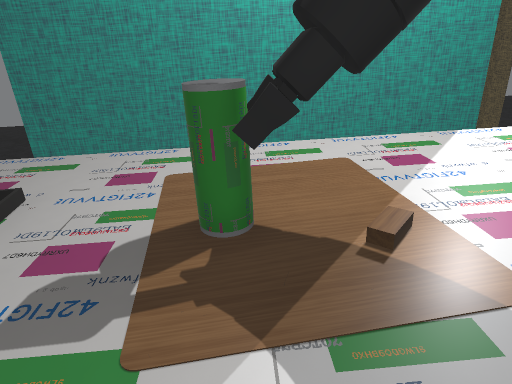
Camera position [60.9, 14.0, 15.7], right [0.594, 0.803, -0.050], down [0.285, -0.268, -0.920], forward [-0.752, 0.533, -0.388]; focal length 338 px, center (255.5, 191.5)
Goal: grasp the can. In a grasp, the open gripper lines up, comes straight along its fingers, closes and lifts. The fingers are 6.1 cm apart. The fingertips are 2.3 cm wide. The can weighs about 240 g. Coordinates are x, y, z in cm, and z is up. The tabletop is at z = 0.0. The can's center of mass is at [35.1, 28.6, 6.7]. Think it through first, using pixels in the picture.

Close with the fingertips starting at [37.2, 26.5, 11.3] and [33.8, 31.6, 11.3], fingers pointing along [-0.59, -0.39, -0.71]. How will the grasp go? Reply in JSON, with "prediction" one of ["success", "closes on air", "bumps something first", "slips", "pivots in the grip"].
Open fingertips: [206, 113] and [237, 101]
Their height above the table: 11.3 cm
Way in: clear.
The fingers overlap it by 2.9 cm from their tips.
Width at the pads: 5.2 cm
Once gripped, the pads press on it head-on.
Weight: about 240 g
Center of mass: [220, 158]
The pads can hold that.
Answer: {"prediction": "success"}
